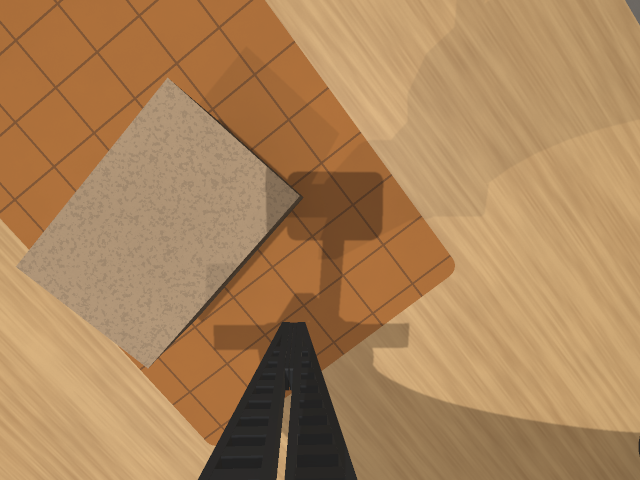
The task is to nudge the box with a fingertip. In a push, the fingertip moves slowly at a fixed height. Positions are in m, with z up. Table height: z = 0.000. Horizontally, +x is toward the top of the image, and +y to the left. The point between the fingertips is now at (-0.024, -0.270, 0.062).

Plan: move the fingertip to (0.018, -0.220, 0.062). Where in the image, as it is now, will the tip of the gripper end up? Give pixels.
(194, 253)

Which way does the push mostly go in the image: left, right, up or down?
left

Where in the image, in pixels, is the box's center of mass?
(187, 225)

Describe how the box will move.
It slides along with almost no turn.
